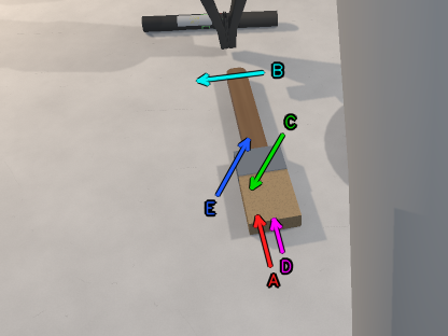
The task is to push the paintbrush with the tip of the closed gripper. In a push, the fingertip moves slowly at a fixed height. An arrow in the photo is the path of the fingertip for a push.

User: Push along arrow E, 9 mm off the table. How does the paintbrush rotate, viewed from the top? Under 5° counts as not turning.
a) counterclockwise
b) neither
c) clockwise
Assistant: b
